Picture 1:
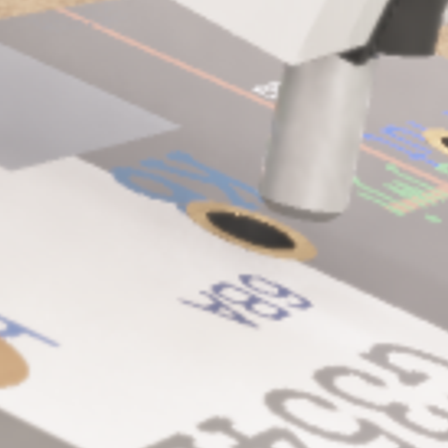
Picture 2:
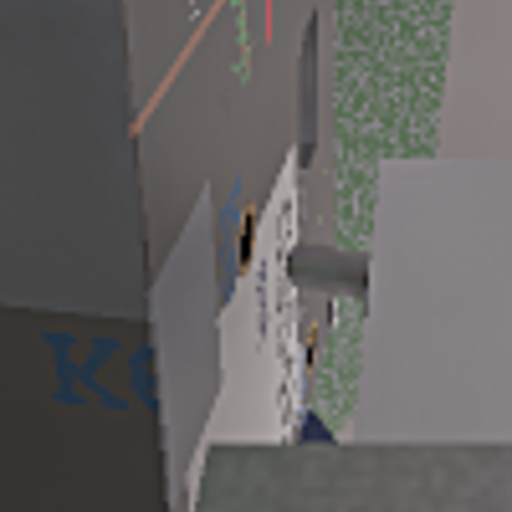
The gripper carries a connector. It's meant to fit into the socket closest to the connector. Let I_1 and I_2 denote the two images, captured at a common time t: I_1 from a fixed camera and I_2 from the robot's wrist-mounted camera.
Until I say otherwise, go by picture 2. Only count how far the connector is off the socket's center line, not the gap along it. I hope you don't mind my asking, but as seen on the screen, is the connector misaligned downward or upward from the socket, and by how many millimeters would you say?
Downward, 2 mm
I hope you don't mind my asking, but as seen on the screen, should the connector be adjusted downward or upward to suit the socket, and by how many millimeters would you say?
Upward, 2 mm
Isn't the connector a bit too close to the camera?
No
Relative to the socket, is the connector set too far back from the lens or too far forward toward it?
Too far back from the lens, 7 mm.
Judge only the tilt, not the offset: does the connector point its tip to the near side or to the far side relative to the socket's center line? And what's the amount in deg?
far side, 9°
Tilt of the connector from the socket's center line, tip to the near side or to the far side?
far side
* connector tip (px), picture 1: x=299, y=214
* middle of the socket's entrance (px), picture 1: x=251, y=231
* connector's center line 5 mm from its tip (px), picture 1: x=316, y=133
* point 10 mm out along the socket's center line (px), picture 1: x=305, y=83
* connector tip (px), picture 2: x=291, y=262
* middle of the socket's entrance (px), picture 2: x=246, y=239
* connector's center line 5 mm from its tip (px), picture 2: x=332, y=269
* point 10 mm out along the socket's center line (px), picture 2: x=336, y=248
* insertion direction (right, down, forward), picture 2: [-0.99, -0.10, 0.05]
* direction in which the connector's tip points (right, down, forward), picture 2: [-0.96, -0.16, 0.22]
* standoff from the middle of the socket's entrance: 4 mm
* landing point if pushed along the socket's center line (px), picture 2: x=258, y=258
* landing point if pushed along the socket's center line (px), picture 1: x=277, y=273
